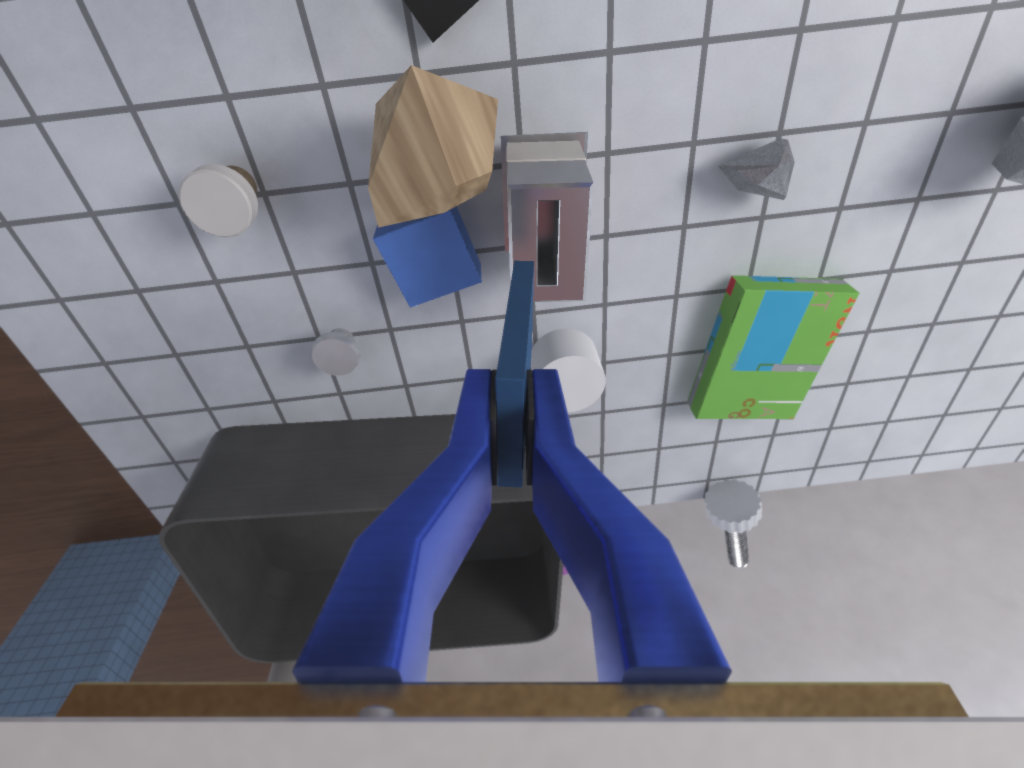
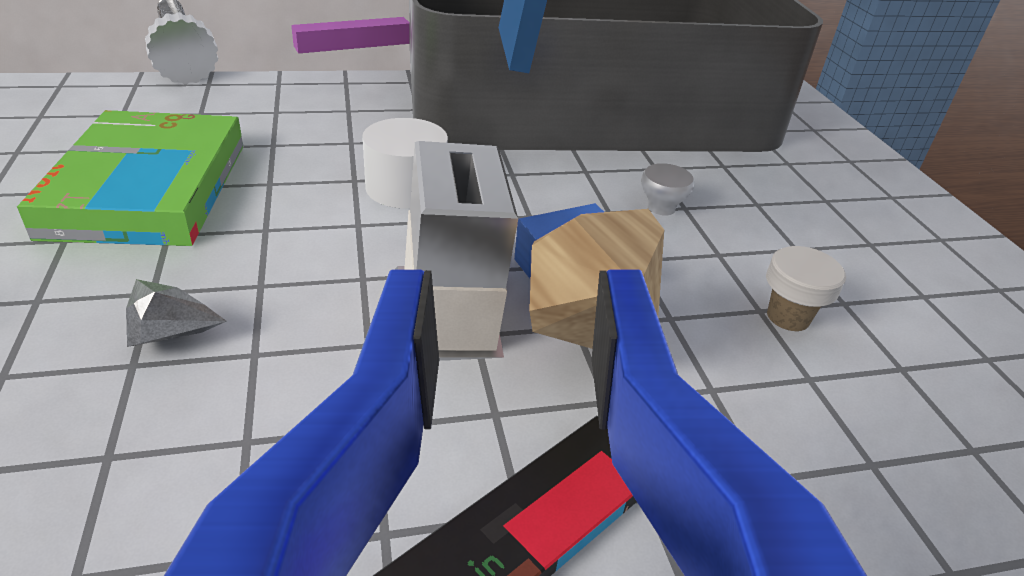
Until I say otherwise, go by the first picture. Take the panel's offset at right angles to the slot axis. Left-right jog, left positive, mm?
-10 mm

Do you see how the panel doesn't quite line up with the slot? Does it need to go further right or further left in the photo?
It needs to go further right.

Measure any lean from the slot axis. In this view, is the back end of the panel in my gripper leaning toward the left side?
Yes

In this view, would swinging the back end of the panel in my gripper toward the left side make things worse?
Yes

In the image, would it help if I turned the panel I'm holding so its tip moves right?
No

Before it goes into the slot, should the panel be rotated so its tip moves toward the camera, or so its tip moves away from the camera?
It should be rotated so its tip moves toward the camera.

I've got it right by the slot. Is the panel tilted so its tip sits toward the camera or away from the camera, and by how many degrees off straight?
Tip away from the camera, 3°

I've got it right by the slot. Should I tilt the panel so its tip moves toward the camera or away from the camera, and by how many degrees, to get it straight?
Tip toward the camera, 3°

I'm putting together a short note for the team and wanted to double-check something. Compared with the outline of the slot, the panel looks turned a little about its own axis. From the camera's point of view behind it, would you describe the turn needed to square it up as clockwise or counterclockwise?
Counterclockwise

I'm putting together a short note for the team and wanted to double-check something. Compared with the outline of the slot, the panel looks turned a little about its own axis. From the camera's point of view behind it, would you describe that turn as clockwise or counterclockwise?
Clockwise

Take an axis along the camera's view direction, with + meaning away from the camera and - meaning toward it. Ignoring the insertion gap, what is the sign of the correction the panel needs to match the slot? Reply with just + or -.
-

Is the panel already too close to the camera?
No
